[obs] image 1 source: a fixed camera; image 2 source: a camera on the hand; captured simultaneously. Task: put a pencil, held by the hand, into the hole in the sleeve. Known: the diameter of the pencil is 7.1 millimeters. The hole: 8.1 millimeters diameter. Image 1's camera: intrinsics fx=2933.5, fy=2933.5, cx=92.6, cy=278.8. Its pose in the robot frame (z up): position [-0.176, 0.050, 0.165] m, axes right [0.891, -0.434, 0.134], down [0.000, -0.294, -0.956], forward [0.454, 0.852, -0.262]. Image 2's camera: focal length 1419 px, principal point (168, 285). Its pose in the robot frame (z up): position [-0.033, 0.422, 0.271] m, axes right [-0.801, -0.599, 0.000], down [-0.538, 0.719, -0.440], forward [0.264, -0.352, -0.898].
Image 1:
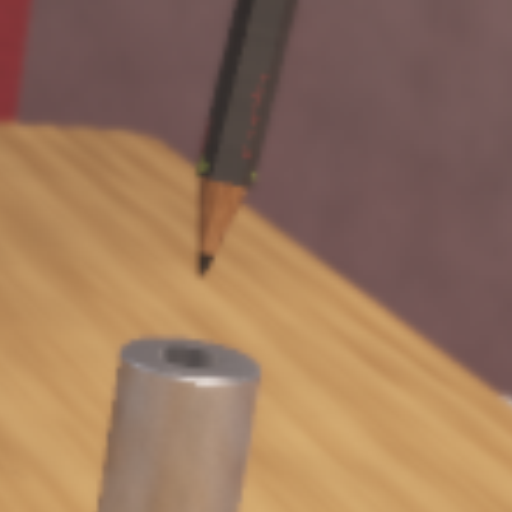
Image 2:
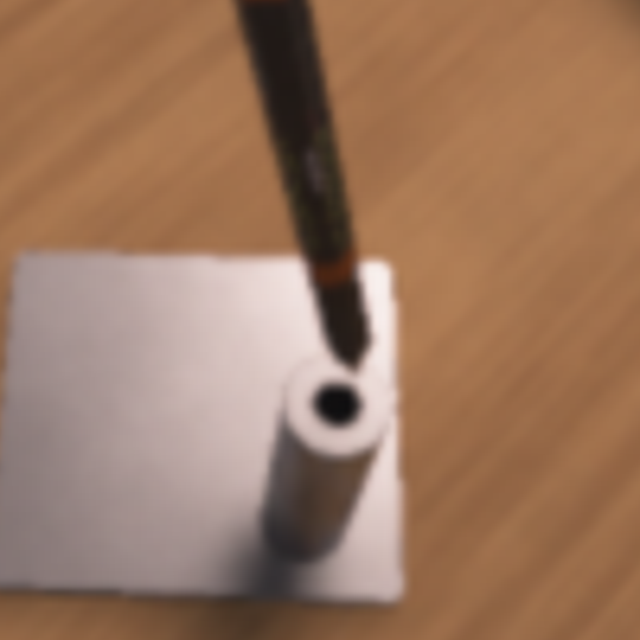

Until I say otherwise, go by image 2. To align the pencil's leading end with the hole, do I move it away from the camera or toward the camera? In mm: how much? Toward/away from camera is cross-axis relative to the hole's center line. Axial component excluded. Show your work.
Image 2: bottom at (356, 375), hole at (337, 403)
Image 1: bottom at (201, 276), hole at (191, 357)
Let g be the gap along the axis, d the offset away from image 2's camera, and s the offset to the right in image 2
s ≈ 1.5 mm
In image 2 it looks 4.9 mm out along the axis: 0.38 g + 0.93 d - 0.01 s = 4.9
In image 1 it looks 9.7 mm out along the axis: 0.96 g - 0.19 d - 0.21 s = 9.7
Solving: g = 10.6 mm, d = 0.9 mm
Final answer: toward, 0.9 mm
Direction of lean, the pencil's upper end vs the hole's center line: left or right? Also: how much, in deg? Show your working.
Bottom at (356, 375)
50 mm back along its center line: (319, 212)
If it were straight, that would be at (407, 210)
The difference has a component of 83.4 px left
At about 8.6 px/mm, that's 83.4 / 8.6 = 9.7 mm
Its upper end leans asin(9.7 / 50) = 11° that way, so its bottom points right
Final answer: left, 11 degrees
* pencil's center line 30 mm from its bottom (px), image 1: (260, 28)
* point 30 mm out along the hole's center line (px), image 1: (227, 114)
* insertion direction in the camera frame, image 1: [-0.13, 0.96, 0.26]
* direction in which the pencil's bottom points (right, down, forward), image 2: [0.20, 0.44, 0.88]
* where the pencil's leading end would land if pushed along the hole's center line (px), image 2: (348, 401)
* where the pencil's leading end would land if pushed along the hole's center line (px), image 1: (188, 361)
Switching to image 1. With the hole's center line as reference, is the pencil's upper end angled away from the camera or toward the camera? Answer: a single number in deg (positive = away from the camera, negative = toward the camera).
11
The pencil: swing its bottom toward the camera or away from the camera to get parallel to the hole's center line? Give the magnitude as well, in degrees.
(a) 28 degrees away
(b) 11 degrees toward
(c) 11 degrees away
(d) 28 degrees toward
c
